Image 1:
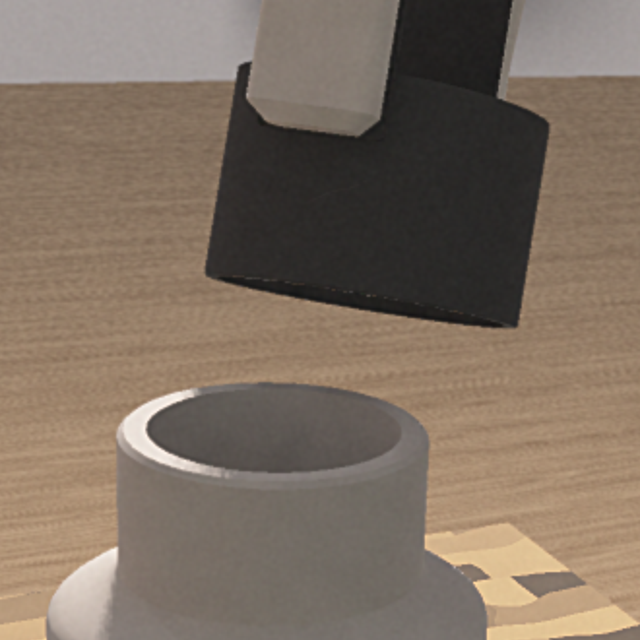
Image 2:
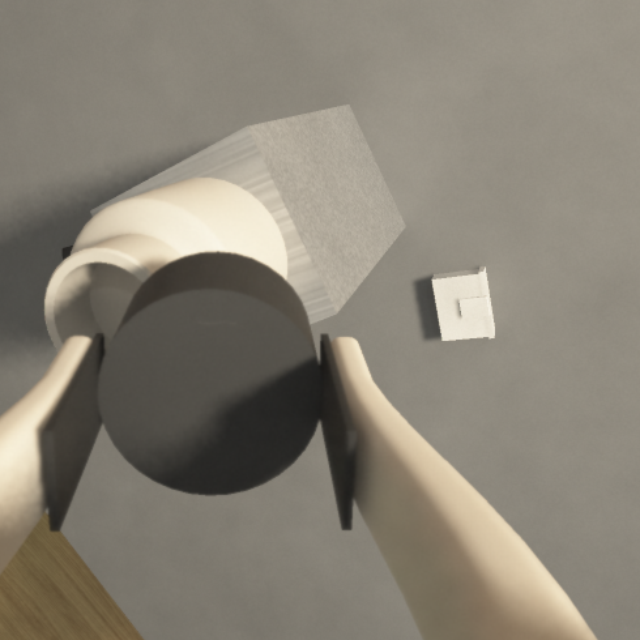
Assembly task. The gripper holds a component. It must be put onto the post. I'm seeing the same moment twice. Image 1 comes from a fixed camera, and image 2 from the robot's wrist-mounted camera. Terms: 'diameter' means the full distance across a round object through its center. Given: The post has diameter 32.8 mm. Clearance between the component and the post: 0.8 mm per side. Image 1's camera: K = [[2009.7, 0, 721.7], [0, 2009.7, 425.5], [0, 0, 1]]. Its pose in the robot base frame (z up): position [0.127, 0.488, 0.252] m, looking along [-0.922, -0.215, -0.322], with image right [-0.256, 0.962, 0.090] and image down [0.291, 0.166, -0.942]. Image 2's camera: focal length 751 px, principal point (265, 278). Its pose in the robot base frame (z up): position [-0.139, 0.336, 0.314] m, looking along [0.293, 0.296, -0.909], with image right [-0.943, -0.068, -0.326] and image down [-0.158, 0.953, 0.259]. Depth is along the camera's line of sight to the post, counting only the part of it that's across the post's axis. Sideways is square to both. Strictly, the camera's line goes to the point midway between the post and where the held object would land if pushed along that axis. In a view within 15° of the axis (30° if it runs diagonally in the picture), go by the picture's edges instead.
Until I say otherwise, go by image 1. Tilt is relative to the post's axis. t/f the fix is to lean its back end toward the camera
true
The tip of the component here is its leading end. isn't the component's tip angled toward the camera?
yes
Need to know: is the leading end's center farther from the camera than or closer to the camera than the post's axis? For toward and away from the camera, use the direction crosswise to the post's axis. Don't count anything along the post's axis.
Farther
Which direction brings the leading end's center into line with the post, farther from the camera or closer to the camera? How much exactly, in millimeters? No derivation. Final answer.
27.3 mm closer
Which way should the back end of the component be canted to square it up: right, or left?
It should be canted left.
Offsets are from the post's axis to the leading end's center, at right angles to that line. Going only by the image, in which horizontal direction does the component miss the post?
Rightward
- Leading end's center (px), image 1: (362, 302)
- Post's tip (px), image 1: (275, 428)
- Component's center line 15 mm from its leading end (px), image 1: (382, 179)
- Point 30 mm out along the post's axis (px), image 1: (281, 153)
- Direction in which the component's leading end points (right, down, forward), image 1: [-0.16, 0.99, -0.02]
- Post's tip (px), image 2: (106, 321)
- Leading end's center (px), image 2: (216, 342)
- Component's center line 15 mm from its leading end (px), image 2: (213, 373)
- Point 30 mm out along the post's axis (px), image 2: (21, 373)
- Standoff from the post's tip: 6.6 mm
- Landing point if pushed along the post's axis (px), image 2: (229, 331)
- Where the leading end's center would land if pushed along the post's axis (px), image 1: (361, 354)
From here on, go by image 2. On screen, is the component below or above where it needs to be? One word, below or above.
below
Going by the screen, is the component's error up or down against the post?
The error is down on the screen.
